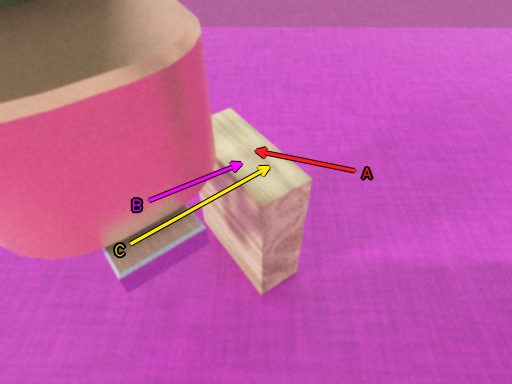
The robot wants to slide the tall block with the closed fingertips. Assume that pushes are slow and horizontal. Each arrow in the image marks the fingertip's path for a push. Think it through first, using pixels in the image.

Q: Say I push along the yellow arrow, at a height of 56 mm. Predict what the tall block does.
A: Center of mass: [246, 204]
Path: [131, 243] to [268, 167]
The push is 56 mm up, and the edge of the base is 12 mm past the center of mass.
Tipping takes table friction over about 0.2, and most tables have more.
Answer: It starts to tip over.
